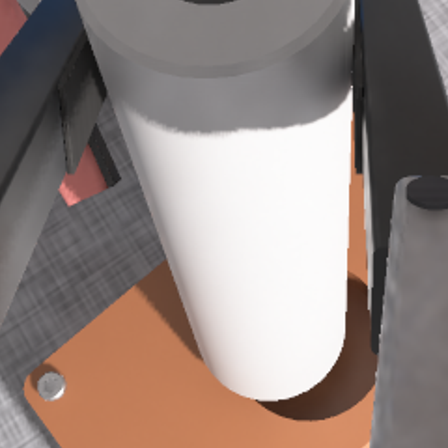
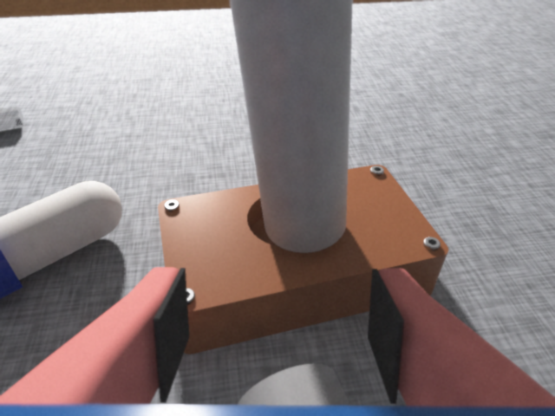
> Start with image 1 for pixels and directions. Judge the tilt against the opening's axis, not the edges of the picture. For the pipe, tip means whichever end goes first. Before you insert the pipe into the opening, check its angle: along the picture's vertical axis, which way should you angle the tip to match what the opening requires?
Up
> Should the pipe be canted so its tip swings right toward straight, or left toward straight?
Right
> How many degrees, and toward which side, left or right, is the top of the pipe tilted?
4 degrees, right
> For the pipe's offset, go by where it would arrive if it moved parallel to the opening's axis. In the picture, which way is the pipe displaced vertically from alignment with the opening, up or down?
Up
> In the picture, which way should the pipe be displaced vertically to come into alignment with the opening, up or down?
Down
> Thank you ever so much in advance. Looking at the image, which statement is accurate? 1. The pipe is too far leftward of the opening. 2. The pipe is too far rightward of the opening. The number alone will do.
1
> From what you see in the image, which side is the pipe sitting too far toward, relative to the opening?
The left
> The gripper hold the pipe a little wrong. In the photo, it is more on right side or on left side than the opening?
Left side
